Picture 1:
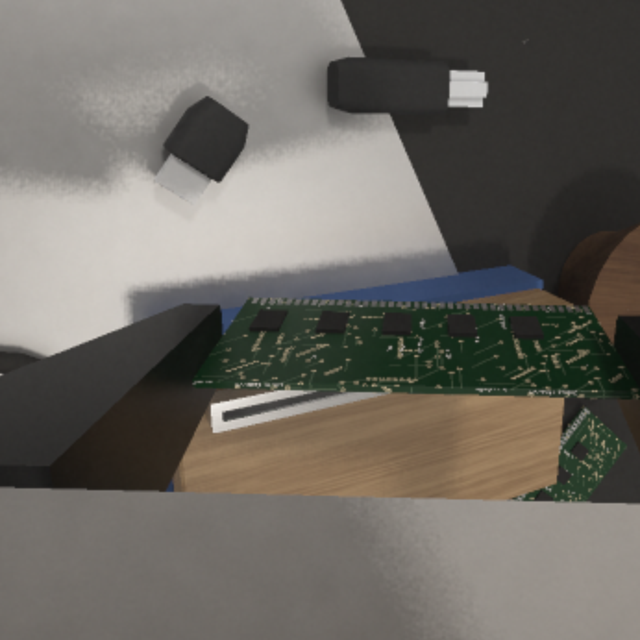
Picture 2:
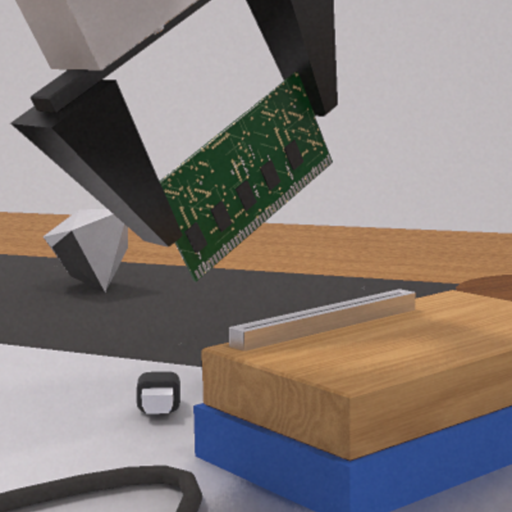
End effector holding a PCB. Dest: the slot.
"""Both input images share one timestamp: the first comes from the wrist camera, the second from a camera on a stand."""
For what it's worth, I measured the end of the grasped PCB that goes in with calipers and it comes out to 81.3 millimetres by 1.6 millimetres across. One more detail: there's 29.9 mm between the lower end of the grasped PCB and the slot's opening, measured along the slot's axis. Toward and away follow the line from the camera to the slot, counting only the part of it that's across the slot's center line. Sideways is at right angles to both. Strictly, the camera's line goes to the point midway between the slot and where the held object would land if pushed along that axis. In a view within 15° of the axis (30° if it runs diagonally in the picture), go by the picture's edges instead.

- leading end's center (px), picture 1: [419, 304]
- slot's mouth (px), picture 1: [366, 385]
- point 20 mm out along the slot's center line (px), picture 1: [396, 416]
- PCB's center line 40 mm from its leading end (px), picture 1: [417, 384]
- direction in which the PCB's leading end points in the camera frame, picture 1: [0.01, -0.33, 0.94]
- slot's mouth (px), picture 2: [327, 309]
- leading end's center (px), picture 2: [266, 220]
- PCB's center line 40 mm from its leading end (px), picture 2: [227, 133]
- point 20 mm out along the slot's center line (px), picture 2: [327, 256]
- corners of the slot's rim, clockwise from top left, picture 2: [243, 326], [397, 292], [402, 293], [247, 328]
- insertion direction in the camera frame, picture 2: [0.04, 0.97, 0.23]
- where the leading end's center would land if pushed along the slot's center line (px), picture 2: [267, 294]
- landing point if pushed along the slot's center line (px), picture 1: [368, 270]
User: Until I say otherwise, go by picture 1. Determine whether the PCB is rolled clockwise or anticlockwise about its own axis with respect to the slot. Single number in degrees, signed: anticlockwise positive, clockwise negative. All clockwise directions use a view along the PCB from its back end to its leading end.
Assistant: 0
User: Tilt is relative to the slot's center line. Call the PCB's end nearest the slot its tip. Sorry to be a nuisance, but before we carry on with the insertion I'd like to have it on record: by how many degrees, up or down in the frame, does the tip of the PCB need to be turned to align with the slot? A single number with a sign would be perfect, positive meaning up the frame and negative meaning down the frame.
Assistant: -21°
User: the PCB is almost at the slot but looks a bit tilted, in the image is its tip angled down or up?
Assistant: its tip is angled up.
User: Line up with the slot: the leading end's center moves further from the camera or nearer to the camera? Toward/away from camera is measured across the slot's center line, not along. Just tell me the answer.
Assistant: further
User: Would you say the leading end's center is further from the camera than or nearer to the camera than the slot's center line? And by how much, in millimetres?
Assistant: nearer, 24.3 mm
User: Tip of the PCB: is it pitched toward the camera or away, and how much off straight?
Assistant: Away, 20°
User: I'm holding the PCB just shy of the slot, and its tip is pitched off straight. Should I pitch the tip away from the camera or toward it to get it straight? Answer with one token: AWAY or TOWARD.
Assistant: TOWARD
